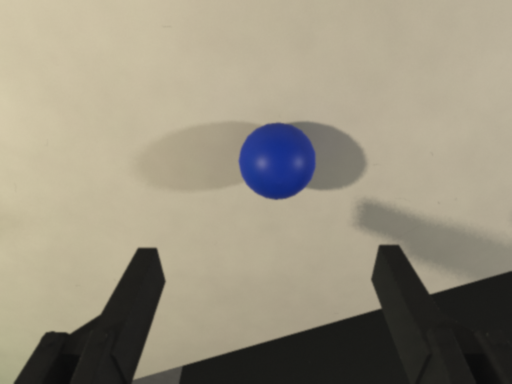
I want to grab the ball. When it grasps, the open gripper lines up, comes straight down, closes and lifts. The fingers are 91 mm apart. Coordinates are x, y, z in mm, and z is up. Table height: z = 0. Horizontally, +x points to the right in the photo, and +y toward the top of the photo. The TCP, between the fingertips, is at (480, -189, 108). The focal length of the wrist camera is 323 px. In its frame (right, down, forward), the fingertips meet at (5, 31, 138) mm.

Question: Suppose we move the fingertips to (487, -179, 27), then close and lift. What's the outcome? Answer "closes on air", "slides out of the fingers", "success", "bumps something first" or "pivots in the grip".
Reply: success

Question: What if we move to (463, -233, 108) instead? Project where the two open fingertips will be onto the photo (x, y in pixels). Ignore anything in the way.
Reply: (142, 328) and (323, 327)

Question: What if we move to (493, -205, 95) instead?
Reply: (200, 270) and (388, 268)

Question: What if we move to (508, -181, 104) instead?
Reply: (225, 246) and (442, 243)
